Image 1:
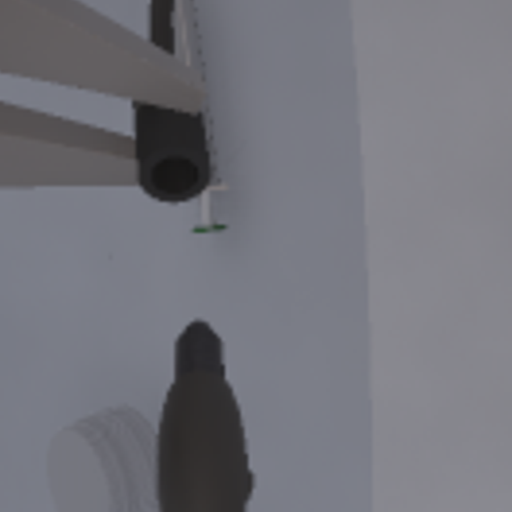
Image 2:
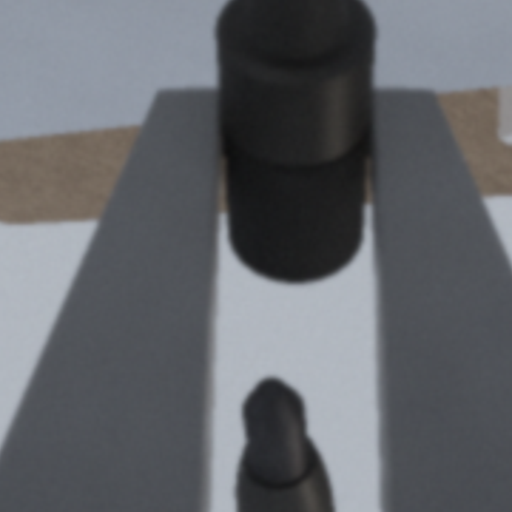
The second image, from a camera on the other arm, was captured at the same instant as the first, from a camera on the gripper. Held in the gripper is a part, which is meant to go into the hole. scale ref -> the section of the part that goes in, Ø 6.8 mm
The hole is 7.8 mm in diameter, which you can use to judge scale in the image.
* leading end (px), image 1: (198, 328)
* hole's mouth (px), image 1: (174, 175)
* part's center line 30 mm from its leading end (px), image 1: (202, 490)
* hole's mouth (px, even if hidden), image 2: (295, 228)
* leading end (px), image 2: (270, 388)
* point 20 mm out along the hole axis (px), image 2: (295, 356)
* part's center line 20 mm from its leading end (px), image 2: (283, 490)
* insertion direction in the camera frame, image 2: [0.00, -0.65, -0.76]
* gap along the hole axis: 30.3 mm
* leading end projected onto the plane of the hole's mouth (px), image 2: (265, 204)
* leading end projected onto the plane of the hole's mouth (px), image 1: (183, 191)

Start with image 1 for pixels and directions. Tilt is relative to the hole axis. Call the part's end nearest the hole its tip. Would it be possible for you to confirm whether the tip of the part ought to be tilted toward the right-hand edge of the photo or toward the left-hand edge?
It ought to be tilted toward the left-hand edge.

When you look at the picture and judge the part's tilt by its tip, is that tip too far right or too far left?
The tip is too far right.

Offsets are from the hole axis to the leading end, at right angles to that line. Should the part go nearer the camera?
Yes

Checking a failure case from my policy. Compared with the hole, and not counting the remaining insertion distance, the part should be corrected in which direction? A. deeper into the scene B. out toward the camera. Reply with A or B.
B

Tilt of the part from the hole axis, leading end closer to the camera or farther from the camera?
farther

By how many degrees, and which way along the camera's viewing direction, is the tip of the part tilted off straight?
5.3° away from the camera
